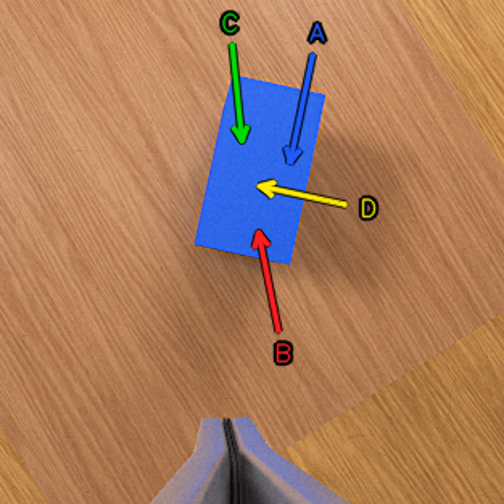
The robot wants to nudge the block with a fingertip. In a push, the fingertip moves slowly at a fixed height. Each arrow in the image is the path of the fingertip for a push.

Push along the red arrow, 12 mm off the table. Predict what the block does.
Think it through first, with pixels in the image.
The push goes from (278, 330) to (258, 232).
In the image, it goes mostly up.
The center of mass is at (252, 177). Projected to the push's height, it's at (248, 182).
The push's line passes through the center of mass.
Pushing up, through the center of mass, slides it with almost no turn.
Answer: It slides along with almost no turn.
